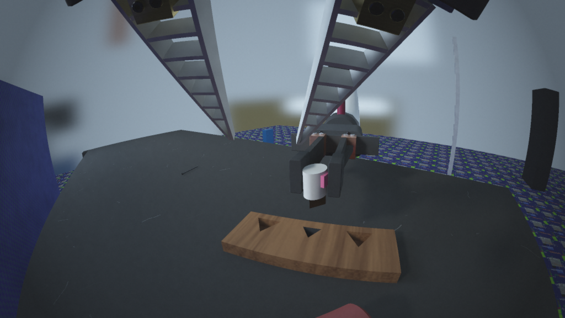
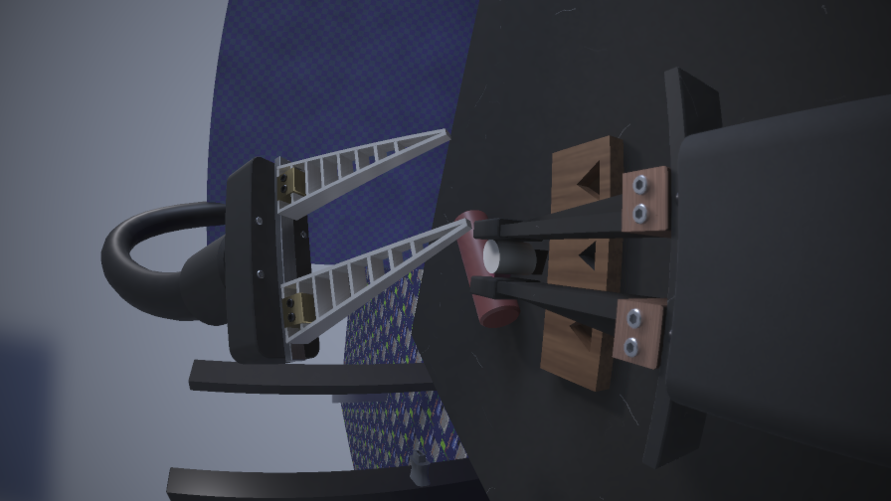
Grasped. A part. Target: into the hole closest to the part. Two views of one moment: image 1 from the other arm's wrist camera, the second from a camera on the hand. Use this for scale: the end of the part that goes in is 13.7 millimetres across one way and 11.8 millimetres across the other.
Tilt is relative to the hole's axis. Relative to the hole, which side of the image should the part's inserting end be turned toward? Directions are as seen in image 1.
Left
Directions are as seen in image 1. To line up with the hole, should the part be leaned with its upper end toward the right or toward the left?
Its upper end should be leaned toward the right.
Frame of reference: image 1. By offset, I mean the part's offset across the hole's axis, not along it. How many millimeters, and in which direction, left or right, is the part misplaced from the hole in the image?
3.0 mm, right
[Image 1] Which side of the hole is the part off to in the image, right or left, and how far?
Right, 3.0 mm
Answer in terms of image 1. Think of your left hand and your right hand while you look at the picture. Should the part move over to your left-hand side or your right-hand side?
It should move over to the left-hand side.
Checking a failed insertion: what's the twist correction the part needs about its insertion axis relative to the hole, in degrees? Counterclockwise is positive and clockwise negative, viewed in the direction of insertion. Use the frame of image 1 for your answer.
21.3°
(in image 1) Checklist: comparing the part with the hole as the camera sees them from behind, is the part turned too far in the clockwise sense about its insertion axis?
Yes
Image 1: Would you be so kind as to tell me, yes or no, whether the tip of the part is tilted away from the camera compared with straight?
Yes
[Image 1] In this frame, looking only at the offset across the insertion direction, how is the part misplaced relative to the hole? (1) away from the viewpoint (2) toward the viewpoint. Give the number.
2
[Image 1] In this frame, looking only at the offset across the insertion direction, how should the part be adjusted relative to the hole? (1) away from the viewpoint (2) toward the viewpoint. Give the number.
1
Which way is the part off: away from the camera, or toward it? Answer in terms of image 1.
toward
